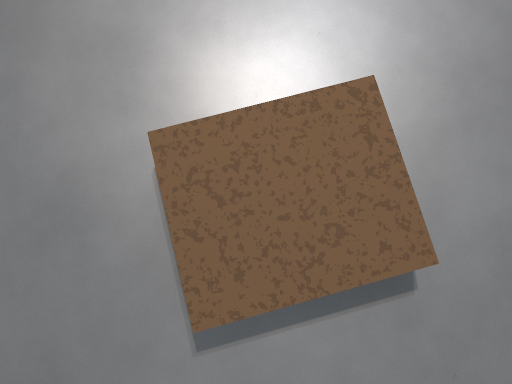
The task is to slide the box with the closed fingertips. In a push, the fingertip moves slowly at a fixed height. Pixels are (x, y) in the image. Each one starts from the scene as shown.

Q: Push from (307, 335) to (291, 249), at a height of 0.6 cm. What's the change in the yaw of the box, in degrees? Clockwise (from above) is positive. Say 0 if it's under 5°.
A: 0

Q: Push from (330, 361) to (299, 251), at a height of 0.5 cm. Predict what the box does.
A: It slides along with almost no turn.

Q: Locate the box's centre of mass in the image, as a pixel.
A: (286, 199)

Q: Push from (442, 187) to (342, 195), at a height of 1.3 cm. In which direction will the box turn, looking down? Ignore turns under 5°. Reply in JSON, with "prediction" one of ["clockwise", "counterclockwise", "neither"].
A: {"prediction": "neither"}

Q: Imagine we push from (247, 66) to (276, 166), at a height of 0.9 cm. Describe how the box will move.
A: It slides along with almost no turn.

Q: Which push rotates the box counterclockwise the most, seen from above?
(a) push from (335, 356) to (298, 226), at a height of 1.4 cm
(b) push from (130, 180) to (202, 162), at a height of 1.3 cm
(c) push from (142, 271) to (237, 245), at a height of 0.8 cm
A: (c)

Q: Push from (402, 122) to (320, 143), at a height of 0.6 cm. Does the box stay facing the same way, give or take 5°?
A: No

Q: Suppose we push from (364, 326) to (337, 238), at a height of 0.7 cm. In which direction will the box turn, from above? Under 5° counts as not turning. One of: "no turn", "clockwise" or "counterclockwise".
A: counterclockwise

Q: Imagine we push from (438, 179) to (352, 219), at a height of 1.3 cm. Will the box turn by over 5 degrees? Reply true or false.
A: true

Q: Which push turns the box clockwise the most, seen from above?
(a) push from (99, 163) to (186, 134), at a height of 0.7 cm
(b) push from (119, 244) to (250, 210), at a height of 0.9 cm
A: (a)
